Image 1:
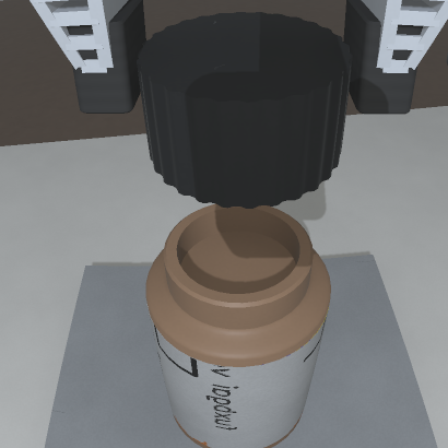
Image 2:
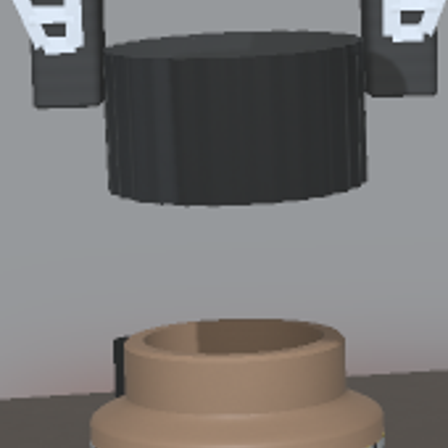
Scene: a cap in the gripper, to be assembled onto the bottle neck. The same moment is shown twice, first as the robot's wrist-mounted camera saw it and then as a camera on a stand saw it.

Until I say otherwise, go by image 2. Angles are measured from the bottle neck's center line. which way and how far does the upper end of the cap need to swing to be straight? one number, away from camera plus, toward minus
+3°
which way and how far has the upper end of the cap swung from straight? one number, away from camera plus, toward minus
-3°
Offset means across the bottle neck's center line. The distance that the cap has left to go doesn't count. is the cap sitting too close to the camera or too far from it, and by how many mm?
too far from the camera, 8 mm
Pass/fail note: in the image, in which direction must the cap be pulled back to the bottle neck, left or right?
Left
